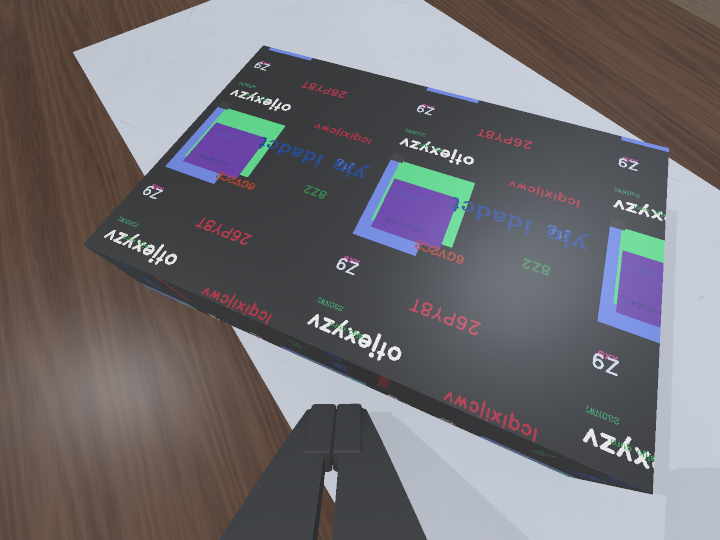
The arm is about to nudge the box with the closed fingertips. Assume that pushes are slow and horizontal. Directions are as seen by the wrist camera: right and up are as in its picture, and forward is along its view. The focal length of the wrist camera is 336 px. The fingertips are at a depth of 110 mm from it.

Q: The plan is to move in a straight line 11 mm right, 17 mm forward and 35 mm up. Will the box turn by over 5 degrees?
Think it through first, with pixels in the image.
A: The push goes from (337, 412) to (369, 299).
In the image, it goes mostly up.
The center of mass is at (389, 223). Projected to the push's height, it's at (388, 233).
The push's line passes through the center of mass.
Pushing up, through the center of mass, slides it with almost no turn.
Answer: No

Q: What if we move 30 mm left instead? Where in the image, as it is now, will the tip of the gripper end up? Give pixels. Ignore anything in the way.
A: (245, 412)
